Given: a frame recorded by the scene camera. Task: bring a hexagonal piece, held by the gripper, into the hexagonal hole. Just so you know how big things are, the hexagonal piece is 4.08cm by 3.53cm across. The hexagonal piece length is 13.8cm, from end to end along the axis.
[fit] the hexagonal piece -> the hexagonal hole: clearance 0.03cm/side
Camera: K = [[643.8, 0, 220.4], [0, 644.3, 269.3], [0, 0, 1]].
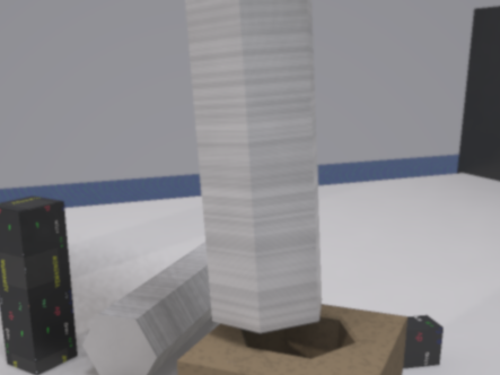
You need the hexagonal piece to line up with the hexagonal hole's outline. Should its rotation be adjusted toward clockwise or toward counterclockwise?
It should be adjusted toward counterclockwise.
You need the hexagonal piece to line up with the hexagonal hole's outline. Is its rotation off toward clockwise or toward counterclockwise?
It's off toward clockwise.
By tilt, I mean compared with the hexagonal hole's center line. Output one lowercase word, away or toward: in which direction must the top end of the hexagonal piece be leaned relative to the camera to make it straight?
toward
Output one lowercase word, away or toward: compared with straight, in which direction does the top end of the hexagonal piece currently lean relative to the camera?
away
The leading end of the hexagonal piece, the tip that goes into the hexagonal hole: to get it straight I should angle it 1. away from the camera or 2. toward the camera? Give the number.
1
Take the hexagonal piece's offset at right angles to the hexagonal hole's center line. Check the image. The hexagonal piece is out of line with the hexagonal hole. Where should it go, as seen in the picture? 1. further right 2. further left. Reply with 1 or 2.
1
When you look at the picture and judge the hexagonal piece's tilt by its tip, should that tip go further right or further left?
The tip should go further left.
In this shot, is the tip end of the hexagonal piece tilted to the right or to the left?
It's tilted to the right.
